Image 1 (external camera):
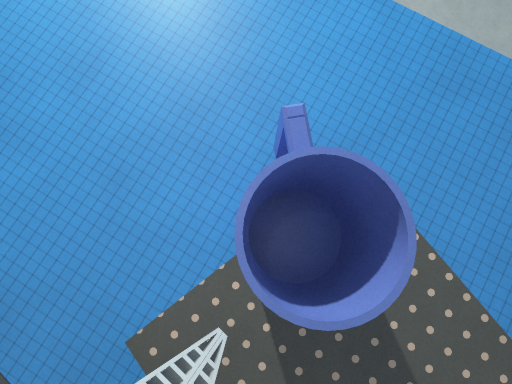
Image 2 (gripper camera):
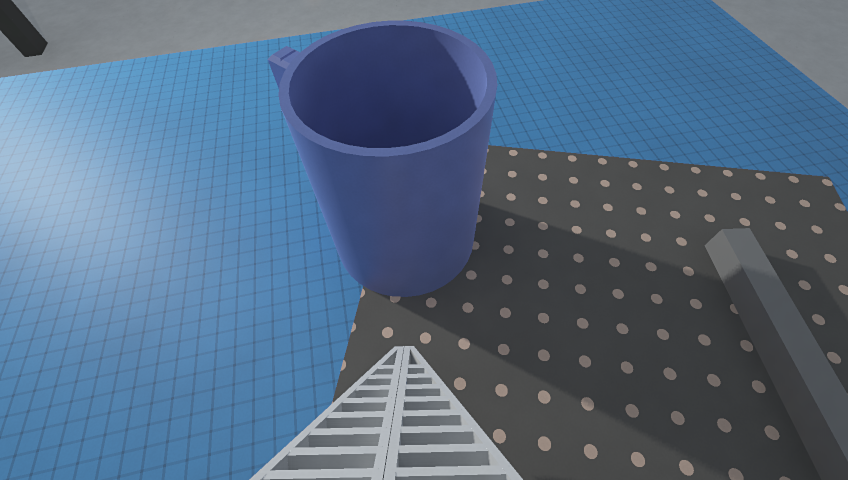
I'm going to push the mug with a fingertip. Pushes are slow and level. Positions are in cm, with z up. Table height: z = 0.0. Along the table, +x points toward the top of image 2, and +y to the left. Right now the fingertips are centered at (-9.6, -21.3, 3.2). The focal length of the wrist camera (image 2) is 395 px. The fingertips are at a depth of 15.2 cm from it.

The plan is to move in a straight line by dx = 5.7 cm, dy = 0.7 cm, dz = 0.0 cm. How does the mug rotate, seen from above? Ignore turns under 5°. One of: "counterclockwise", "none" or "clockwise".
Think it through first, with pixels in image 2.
The push goes from (404, 360) to (393, 236).
In image 2, it goes mostly up.
The center of mass is at (389, 177). Projected to the push's height, it's at (391, 192).
The push's line passes through the center of mass.
Pushing up, through the center of mass, slides it with almost no turn.
Answer: none

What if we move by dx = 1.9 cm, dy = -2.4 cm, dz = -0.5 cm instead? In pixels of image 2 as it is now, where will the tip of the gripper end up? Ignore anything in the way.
(462, 317)

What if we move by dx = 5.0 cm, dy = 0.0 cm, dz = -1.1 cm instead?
(409, 262)

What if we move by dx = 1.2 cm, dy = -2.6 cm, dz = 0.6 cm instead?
(472, 324)

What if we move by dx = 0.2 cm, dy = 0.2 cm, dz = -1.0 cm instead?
(402, 362)
